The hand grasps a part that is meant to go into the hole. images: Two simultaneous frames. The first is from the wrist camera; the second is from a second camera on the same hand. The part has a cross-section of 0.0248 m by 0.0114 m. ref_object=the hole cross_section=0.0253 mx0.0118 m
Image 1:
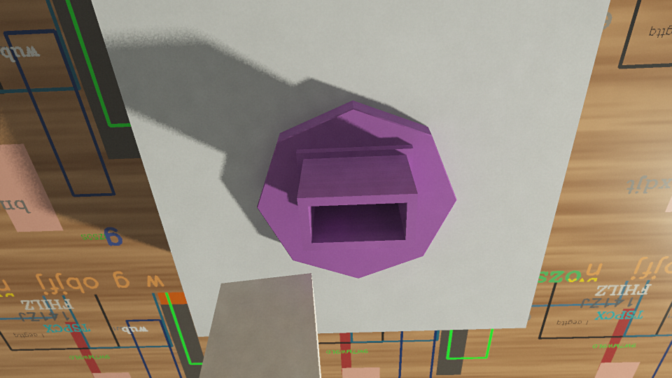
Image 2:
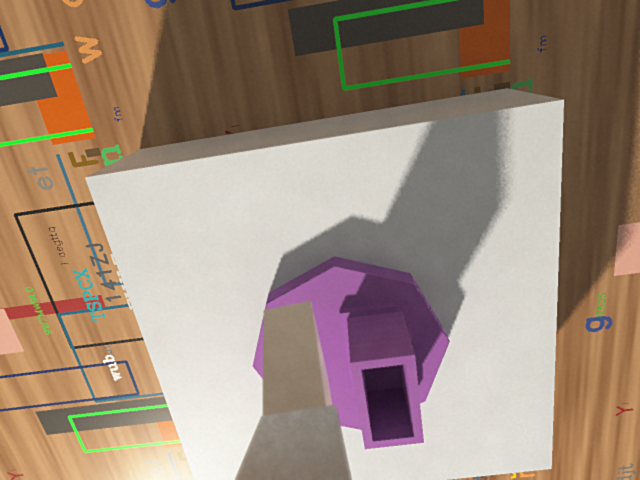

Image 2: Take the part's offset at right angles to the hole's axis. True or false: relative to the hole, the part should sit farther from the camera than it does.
True

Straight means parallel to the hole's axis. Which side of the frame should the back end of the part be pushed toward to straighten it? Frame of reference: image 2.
Left

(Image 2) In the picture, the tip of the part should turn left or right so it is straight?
right

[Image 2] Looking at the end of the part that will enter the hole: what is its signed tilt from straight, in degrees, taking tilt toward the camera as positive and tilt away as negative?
6°

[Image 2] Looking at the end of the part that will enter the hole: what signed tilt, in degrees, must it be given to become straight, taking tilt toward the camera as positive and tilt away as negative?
-6°

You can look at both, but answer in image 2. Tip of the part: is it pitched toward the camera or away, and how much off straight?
Toward, 6°

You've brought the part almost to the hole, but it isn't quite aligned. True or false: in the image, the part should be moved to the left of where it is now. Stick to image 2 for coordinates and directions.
False
